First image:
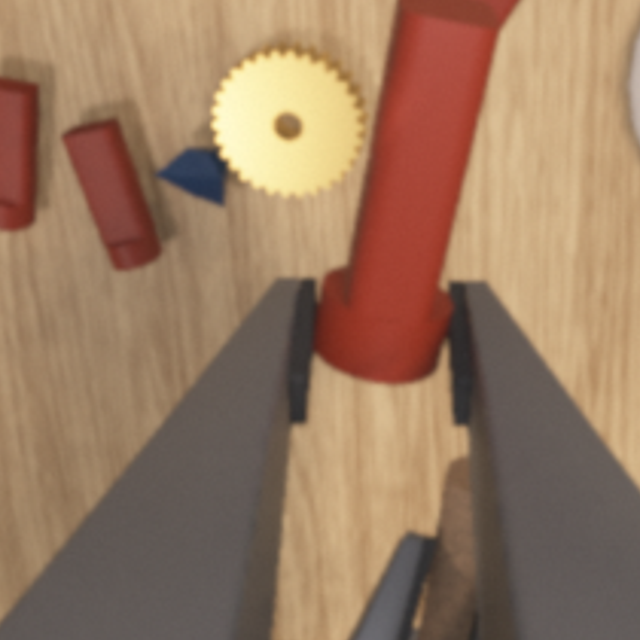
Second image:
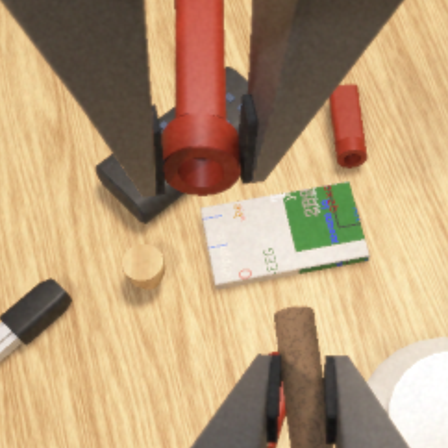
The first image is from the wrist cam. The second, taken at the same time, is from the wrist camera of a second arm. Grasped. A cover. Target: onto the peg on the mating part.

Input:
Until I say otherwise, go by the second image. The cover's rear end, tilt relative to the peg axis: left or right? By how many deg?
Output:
right, 3.7°
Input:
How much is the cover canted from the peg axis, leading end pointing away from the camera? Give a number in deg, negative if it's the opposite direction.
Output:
-6.8
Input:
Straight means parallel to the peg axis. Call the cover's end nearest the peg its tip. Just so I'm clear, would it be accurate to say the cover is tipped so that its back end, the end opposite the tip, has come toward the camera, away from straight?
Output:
No
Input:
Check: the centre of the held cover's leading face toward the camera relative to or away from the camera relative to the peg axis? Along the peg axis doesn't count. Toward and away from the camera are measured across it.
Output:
toward
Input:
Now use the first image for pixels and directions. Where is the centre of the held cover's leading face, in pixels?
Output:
(374, 353)
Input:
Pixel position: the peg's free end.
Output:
(476, 474)
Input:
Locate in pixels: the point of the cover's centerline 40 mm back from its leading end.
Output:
(442, 35)
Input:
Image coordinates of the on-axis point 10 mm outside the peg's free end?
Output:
(486, 418)
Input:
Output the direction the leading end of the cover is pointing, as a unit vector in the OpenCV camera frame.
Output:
[-0.20, 0.89, 0.40]
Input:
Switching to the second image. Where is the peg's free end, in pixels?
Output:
(293, 313)
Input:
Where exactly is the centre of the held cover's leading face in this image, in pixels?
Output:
(201, 173)
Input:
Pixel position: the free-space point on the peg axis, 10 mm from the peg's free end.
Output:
(288, 271)
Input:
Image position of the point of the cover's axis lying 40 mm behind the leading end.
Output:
(199, 28)
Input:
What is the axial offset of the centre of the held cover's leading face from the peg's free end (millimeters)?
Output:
27 mm
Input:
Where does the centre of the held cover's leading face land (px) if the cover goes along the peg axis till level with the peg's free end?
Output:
(213, 296)
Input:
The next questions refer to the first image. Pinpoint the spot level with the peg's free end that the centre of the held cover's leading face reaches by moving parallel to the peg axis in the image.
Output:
(353, 522)
